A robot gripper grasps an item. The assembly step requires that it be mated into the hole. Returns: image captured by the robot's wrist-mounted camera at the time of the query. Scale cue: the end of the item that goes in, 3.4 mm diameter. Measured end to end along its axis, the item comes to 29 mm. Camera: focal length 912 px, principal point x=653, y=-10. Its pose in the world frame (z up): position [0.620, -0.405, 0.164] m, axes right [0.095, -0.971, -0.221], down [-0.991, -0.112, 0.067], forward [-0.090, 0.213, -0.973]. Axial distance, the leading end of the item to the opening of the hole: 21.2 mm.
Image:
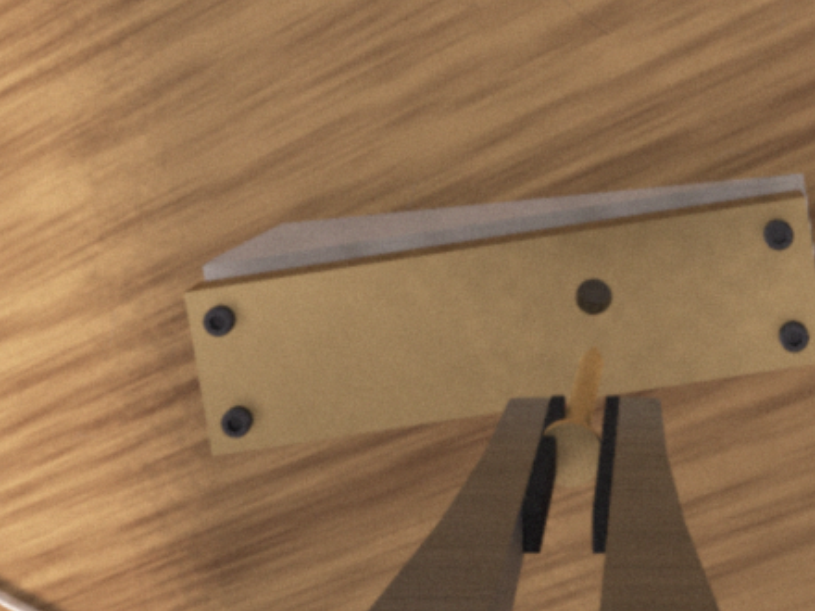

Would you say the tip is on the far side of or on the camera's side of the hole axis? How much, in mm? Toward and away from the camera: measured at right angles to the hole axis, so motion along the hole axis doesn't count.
camera's side, 1 mm
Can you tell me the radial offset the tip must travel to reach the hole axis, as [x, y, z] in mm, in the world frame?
[-0.5, 1.5, 0.4]
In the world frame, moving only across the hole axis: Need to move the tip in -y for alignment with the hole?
no
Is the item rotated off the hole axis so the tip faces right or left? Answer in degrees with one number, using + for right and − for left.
+2
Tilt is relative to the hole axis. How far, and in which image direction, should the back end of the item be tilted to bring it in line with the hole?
2° to the right
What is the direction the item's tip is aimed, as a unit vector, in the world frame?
[-0.06, 0.18, -0.98]
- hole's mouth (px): x=593, y=296
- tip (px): x=595, y=347
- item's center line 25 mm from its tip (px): x=574, y=436
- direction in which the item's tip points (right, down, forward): [0.04, -0.03, 1.00]
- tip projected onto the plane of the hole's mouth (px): x=603, y=294
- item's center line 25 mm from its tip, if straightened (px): x=581, y=436
